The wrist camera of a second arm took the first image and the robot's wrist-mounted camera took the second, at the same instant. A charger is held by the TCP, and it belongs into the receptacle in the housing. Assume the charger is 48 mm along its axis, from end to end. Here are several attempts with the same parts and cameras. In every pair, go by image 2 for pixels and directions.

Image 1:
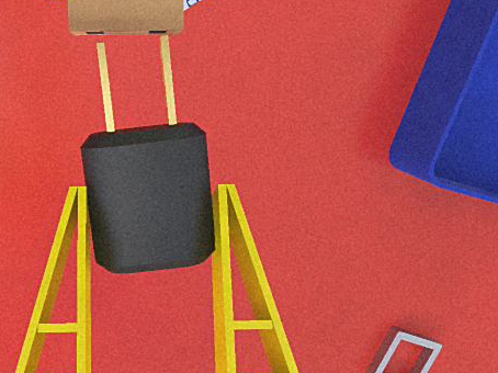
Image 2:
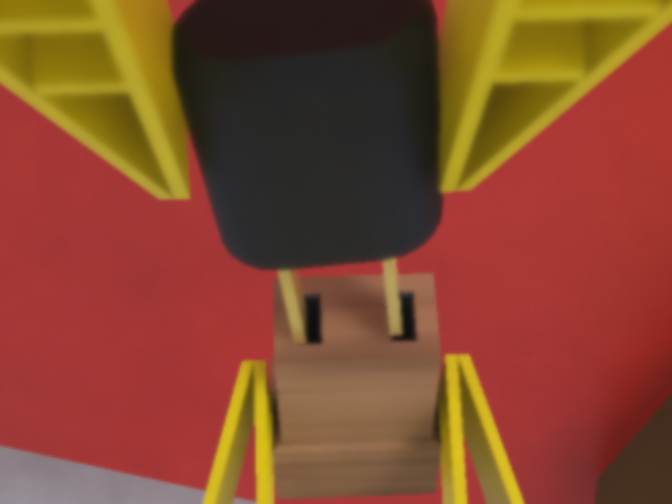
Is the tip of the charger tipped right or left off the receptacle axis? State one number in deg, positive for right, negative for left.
6
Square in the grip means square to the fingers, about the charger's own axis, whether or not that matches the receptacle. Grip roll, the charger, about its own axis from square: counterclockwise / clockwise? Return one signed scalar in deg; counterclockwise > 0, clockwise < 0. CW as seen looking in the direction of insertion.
0
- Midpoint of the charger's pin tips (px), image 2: x=347, y=321

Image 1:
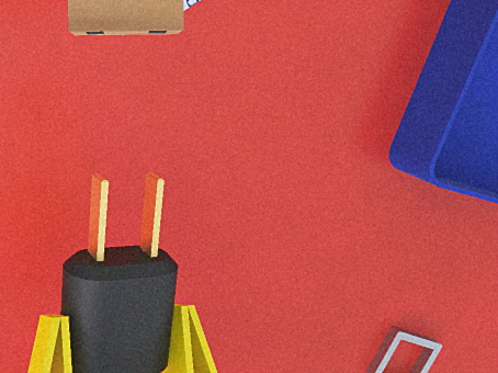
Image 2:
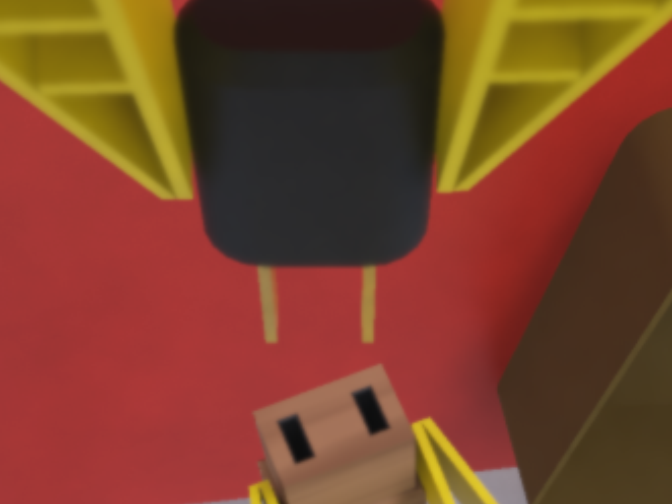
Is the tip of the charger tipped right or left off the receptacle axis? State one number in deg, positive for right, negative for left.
-4
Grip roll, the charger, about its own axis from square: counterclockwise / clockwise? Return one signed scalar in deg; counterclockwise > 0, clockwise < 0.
-2
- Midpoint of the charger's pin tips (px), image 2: x=319, y=324

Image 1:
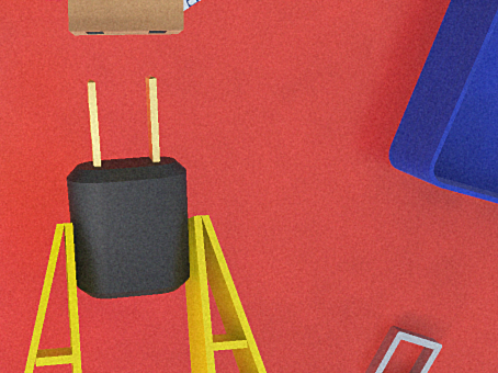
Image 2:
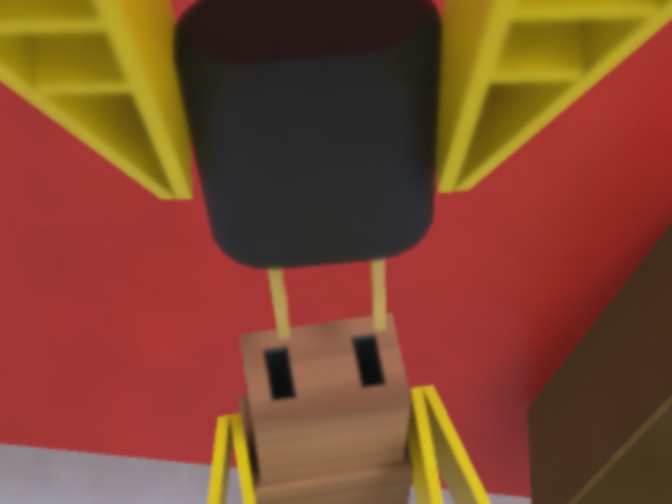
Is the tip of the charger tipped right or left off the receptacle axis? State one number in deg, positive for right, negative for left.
3
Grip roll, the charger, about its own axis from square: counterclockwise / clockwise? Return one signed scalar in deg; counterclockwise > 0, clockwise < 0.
2
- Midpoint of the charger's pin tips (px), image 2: x=330, y=316
